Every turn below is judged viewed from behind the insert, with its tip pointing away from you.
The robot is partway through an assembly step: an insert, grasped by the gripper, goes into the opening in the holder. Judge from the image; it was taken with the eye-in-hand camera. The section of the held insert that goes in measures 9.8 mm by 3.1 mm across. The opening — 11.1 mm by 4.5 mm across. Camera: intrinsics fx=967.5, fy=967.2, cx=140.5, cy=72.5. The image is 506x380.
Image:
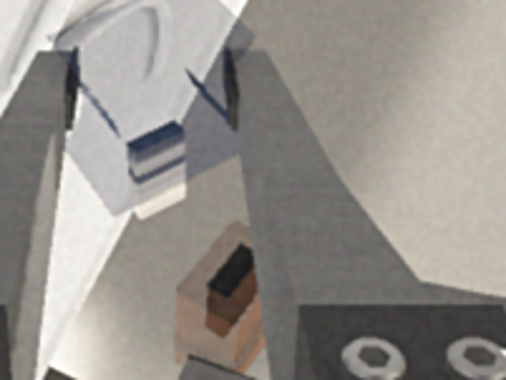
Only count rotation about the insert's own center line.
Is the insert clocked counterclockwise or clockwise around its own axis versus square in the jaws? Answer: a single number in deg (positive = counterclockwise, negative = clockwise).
+30.8
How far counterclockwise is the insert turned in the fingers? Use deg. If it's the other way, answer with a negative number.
+30.8
